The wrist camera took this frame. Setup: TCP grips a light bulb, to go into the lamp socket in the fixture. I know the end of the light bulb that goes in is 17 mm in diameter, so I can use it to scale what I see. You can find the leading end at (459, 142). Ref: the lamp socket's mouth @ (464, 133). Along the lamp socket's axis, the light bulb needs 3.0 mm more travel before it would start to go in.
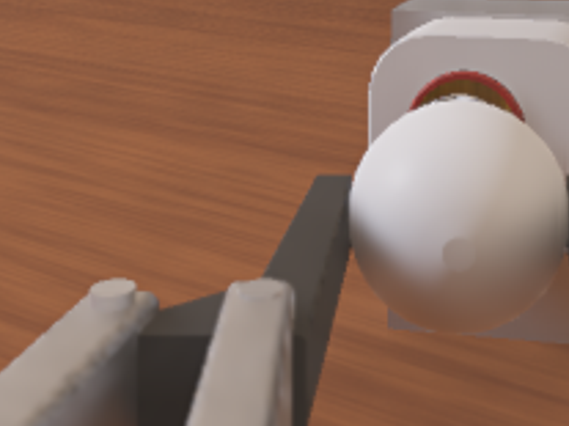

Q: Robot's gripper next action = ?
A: Tilt the light bulb's rear end 10.8° left and 2.1° up in the image, pivoting on its leading end. Move the light bulb 0.7 mm up in the image. Then slide it straight in.
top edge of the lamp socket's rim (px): (464, 79)
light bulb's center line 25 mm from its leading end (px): (459, 189)
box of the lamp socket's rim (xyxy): [412, 80, 517, 187]
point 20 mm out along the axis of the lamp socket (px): (440, 163)
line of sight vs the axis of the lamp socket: 16.7°
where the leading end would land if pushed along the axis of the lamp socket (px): (462, 137)
